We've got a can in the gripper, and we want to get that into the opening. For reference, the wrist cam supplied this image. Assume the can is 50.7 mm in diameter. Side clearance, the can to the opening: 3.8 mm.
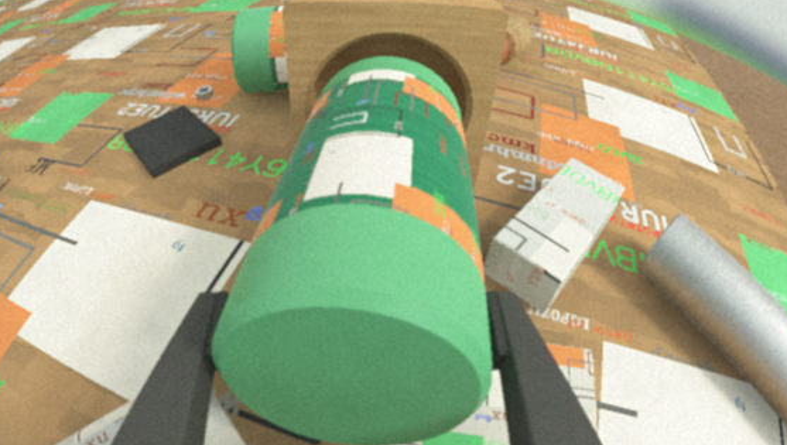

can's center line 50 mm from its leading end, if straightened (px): (397, 221)
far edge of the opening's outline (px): (395, 171)
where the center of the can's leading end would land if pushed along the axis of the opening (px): (386, 108)

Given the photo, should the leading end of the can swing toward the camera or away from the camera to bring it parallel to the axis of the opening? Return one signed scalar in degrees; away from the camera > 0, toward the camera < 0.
-6

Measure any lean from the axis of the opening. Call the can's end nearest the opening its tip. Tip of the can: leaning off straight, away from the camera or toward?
Away
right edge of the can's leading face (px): (454, 120)

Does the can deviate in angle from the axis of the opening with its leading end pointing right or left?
right
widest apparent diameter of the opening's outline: 157 px
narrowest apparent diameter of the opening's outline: 133 px
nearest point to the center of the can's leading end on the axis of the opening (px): (391, 125)

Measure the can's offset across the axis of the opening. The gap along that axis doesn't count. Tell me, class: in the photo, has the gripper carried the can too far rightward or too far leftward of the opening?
It has carried it too far leftward.
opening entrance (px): (389, 110)
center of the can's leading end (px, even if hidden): (388, 123)
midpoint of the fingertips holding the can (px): (356, 300)
